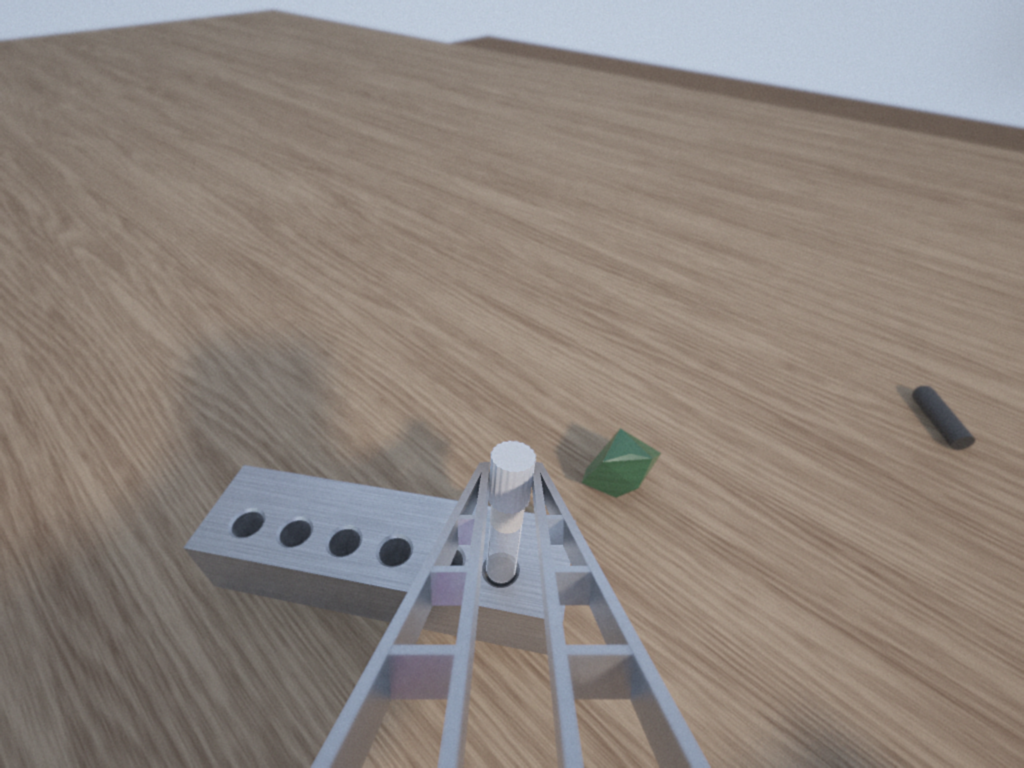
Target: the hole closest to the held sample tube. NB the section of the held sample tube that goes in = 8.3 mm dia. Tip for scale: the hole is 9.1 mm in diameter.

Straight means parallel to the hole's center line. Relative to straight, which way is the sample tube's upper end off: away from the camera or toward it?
Its upper end is off away from the camera.

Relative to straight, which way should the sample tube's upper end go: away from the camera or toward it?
Its upper end should go toward the camera.

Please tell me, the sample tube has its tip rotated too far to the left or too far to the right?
Too far to the left.

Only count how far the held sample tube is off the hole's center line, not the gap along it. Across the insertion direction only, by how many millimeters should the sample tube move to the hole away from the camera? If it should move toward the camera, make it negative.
+0.7 mm

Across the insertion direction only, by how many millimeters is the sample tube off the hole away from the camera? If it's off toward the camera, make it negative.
-0.7 mm

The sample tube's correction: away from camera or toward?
Away from the camera.
